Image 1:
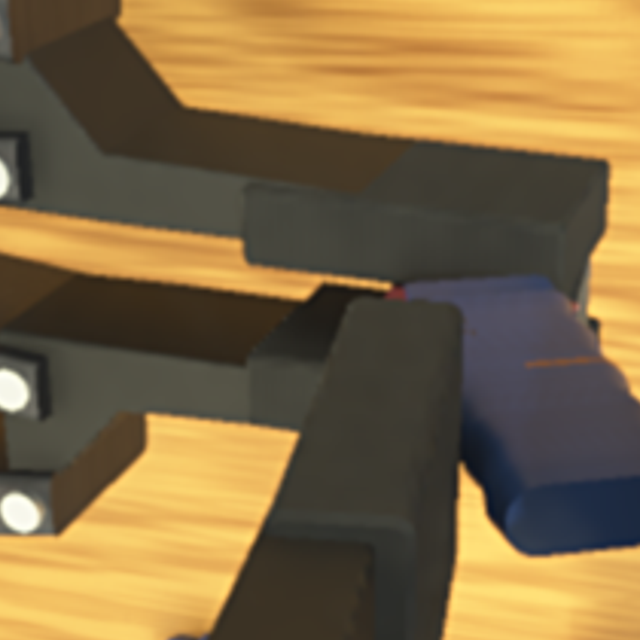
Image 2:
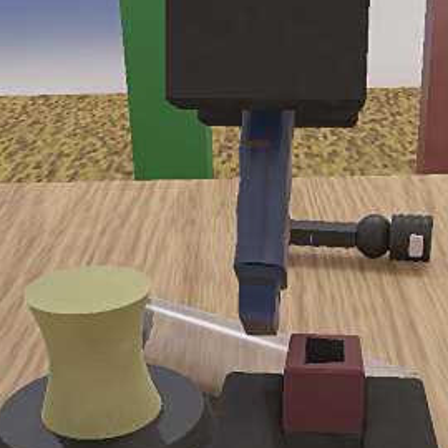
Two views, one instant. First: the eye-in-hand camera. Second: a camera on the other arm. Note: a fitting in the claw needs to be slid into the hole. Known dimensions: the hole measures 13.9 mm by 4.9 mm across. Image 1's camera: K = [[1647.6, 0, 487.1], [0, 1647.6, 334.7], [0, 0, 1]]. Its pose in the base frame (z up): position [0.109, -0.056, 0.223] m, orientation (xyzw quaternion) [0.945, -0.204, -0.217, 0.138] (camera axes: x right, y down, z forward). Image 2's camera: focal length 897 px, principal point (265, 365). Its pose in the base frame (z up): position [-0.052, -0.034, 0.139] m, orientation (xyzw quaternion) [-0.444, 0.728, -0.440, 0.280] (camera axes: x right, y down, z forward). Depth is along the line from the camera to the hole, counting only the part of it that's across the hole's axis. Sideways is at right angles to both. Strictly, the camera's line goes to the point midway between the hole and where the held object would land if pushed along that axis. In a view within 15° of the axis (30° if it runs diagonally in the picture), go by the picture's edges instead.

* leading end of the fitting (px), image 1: (471, 299)
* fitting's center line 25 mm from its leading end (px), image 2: (268, 137)
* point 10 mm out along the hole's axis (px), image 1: (451, 416)
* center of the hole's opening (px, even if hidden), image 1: (469, 370)
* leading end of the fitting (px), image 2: (259, 328)
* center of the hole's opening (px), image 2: (324, 350)
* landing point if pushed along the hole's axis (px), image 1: (475, 289)
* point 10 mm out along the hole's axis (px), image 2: (327, 270)
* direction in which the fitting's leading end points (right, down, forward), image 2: [-0.04, 0.99, -0.13]
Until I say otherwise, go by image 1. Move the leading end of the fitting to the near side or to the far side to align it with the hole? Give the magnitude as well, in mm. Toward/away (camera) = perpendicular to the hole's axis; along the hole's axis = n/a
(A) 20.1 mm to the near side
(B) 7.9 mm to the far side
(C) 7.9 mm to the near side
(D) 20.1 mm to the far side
B
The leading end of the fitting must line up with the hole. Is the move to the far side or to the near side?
far side
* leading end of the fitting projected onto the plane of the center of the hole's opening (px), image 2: (259, 347)
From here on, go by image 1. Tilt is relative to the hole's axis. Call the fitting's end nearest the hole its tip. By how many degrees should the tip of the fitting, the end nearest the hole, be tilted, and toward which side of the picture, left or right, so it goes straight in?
22° to the right
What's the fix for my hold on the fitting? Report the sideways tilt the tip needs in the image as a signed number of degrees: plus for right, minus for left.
22°
